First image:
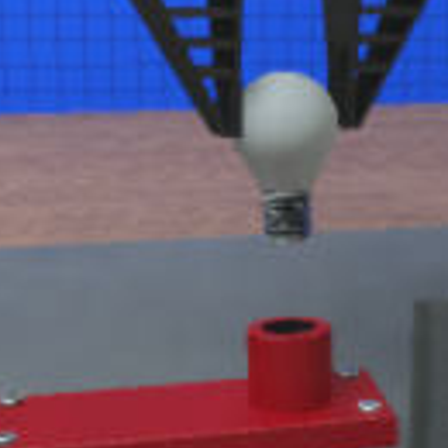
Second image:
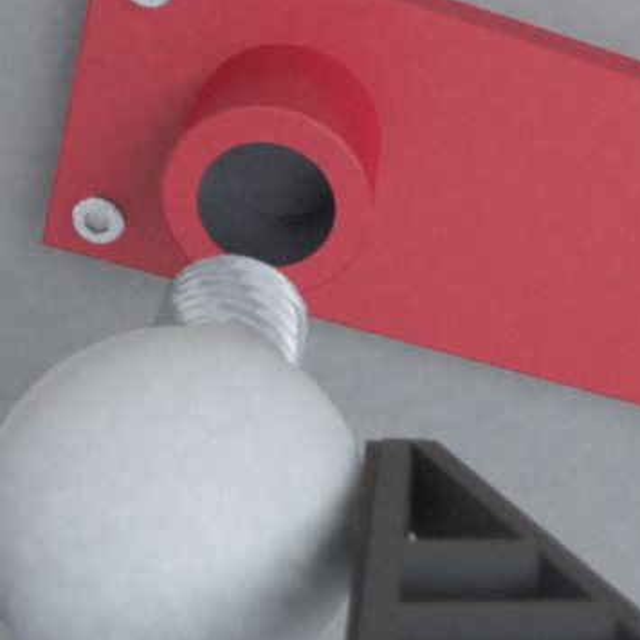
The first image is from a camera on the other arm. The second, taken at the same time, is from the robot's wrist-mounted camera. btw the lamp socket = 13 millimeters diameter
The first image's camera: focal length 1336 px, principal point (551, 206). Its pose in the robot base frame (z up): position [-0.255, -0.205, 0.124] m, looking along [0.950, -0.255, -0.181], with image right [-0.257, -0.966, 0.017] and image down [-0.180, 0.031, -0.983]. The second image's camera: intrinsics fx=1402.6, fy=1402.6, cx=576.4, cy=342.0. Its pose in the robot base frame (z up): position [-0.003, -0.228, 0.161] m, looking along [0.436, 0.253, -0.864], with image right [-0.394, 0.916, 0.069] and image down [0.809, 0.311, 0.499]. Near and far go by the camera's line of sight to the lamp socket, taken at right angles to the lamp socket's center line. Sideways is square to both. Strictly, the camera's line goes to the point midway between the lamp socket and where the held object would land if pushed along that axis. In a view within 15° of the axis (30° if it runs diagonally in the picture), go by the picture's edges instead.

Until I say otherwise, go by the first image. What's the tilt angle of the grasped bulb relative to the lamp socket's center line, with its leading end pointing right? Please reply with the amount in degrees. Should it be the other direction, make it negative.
0
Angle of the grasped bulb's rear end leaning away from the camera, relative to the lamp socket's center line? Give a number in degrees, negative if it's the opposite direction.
0
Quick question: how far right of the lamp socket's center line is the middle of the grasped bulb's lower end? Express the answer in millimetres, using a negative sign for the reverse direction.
0
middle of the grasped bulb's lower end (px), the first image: (287, 238)
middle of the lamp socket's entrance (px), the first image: (289, 326)
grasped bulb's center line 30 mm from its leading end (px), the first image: (284, 110)
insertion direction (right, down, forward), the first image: [-0.02, 0.98, 0.18]
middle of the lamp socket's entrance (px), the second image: (266, 206)
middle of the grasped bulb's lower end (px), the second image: (234, 316)
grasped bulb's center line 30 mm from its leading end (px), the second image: (168, 546)
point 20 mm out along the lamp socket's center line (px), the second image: (236, 307)
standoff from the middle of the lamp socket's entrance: 21 mm
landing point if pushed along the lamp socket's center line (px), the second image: (266, 208)
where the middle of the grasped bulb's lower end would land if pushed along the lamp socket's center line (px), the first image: (289, 326)
